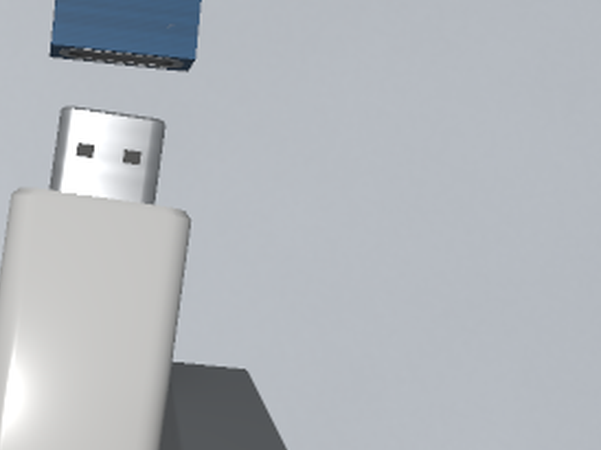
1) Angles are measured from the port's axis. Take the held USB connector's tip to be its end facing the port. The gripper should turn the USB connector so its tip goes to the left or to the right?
So the tip goes to the left.

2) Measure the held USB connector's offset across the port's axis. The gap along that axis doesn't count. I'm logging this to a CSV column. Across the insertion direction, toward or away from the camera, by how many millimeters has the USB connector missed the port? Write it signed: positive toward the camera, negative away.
4
